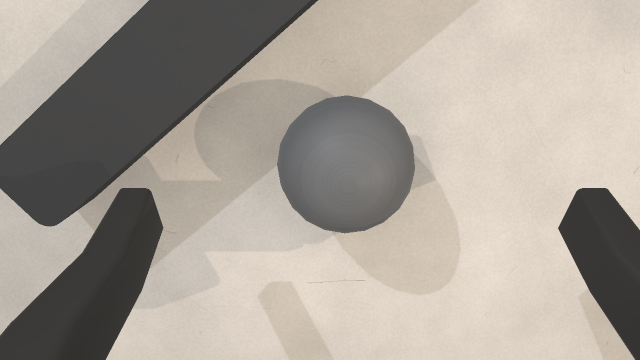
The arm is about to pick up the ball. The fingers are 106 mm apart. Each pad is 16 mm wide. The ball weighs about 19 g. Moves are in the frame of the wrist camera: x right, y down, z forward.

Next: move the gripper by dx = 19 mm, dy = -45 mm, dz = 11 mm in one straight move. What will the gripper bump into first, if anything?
The hammer

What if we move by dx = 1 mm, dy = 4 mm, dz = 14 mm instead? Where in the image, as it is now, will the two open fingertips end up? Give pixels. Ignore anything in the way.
[177, 220] and [544, 220]

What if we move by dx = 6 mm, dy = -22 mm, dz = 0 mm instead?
[180, 123] and [589, 123]
